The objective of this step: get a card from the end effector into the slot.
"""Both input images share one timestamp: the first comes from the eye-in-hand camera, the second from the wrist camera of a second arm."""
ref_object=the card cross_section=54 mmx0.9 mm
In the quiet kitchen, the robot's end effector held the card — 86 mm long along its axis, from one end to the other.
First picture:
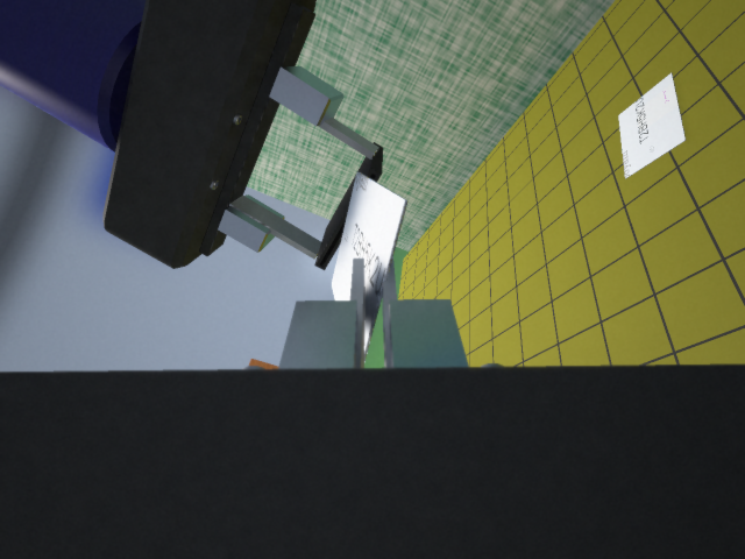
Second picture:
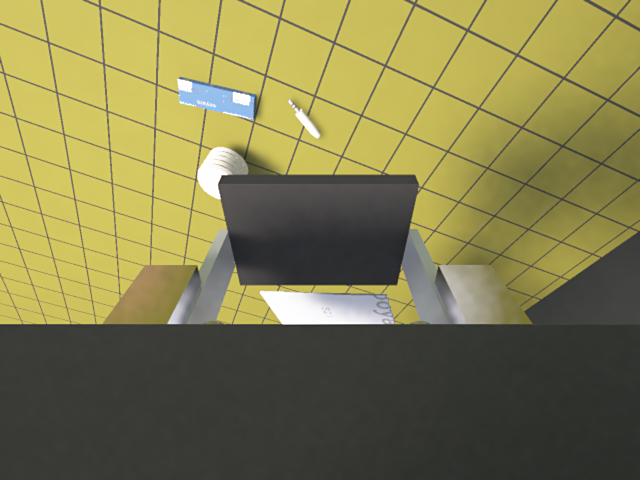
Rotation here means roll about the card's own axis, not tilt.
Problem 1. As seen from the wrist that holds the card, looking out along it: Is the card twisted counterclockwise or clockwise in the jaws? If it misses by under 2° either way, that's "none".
clockwise
